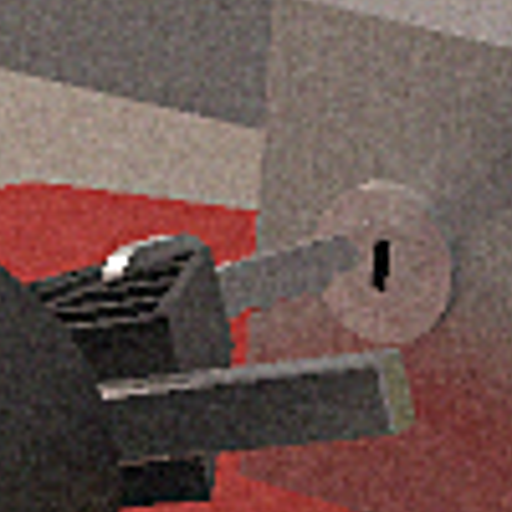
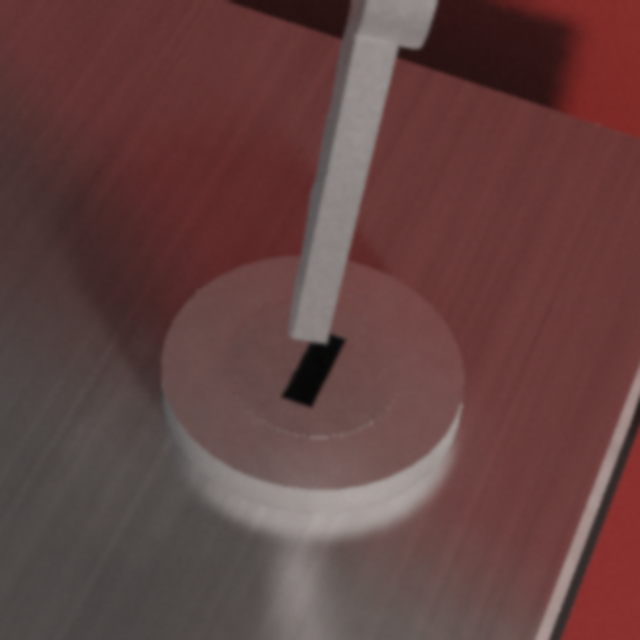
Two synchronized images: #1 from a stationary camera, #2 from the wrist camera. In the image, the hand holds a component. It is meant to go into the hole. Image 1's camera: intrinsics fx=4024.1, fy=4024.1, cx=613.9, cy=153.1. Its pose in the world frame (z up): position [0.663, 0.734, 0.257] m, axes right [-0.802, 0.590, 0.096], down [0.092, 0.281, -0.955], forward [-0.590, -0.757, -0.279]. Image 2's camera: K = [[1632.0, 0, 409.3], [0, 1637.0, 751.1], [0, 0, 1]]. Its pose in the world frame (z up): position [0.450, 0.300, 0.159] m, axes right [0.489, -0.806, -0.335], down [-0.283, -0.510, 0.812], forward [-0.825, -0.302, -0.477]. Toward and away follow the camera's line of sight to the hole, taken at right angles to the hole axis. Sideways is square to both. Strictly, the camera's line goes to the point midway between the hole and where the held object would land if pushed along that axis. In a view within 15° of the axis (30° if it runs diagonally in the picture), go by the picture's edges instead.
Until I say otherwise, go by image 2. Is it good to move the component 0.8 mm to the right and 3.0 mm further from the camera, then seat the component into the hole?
Not yet. Tilt the component's tail end 5.8° to the left and 3.0° further from the camera, pivoting on its leading end. Twist it 18.7° clockwise, as seen from its tail end. Then make that move, and slide it straight in.

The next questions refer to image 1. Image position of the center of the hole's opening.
[381, 265]

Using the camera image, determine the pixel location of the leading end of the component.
[353, 256]

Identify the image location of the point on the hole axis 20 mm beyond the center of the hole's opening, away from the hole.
[305, 297]

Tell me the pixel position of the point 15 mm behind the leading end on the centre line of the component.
[285, 276]

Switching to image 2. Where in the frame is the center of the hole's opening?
[314, 368]

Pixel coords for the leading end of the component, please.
[306, 326]

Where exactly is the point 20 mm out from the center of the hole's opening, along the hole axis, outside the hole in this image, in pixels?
[329, 162]

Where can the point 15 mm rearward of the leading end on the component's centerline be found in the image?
[339, 173]

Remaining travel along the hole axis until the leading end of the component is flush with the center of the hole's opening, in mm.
7.7 mm

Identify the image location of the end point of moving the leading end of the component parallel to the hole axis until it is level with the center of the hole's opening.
[301, 397]

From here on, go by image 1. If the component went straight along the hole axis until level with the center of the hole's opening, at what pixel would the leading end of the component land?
[381, 244]

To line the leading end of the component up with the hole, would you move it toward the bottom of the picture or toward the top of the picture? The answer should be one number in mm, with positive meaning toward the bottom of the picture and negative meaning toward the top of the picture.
2.7
